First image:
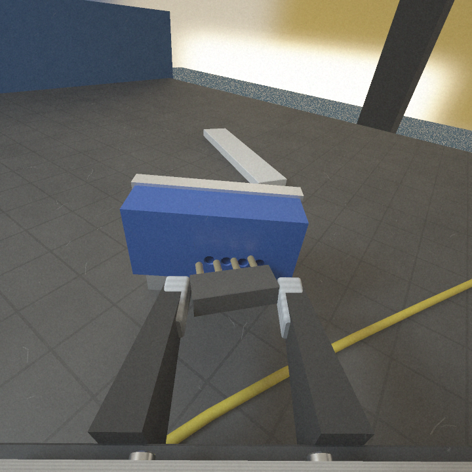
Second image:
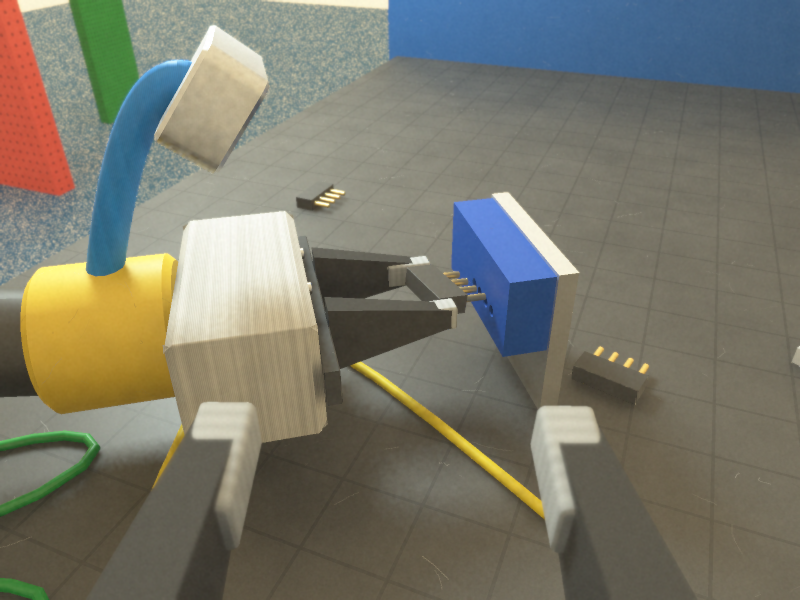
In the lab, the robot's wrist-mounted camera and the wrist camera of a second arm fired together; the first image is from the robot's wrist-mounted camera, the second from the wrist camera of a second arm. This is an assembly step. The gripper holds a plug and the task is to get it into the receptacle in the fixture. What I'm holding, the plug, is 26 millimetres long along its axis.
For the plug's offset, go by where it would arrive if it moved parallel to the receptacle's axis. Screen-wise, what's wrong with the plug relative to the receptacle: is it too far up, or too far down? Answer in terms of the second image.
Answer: It's too far up on the screen.

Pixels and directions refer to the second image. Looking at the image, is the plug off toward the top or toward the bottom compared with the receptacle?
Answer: It's off toward the top of the image.

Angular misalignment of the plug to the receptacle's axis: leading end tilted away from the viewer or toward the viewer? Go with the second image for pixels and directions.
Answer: Away

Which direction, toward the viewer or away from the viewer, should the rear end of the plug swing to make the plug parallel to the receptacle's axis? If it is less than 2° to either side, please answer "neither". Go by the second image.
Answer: Away

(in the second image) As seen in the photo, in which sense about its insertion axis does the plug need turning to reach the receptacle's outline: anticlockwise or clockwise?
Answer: clockwise

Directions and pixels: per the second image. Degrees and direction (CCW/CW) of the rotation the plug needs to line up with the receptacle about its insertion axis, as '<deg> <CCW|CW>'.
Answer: 4 CW

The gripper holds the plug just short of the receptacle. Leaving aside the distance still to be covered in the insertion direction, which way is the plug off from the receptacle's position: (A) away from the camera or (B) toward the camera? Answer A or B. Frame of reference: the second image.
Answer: A

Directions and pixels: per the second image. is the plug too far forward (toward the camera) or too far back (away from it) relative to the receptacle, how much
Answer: too far back, 1.5 mm

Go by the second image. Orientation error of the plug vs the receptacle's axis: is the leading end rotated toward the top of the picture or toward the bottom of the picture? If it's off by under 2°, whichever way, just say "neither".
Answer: neither

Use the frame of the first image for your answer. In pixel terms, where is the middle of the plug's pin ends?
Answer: (225, 261)

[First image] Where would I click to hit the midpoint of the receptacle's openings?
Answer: (234, 262)

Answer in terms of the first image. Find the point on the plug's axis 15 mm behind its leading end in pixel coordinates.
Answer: (231, 282)

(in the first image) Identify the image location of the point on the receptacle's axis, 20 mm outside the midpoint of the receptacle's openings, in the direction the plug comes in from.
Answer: (234, 295)

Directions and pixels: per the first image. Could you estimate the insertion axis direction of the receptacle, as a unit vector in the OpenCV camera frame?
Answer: [0.00, -0.61, 0.79]

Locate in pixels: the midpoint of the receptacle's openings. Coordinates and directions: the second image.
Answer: (482, 296)

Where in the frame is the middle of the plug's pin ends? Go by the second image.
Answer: (470, 285)

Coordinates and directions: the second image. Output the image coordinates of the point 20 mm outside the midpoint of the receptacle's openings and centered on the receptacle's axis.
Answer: (441, 302)

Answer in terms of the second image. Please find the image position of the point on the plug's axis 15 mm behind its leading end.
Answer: (443, 288)

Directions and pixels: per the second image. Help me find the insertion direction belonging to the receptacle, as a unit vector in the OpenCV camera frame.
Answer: [0.97, -0.13, 0.18]

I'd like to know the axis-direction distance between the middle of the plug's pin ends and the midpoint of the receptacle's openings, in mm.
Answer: 4.4

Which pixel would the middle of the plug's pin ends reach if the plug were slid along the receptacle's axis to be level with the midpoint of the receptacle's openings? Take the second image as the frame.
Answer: (479, 284)

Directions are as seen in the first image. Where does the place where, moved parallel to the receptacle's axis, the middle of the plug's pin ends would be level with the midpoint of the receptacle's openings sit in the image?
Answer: (225, 254)

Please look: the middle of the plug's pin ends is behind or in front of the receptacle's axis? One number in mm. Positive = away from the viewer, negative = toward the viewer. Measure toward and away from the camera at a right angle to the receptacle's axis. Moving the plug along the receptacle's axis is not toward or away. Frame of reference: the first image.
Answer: -4.5

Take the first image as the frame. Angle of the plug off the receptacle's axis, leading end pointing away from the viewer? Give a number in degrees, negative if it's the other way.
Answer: 8

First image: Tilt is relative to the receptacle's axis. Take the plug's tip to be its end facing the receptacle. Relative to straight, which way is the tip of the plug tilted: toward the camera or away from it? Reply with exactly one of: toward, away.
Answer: away
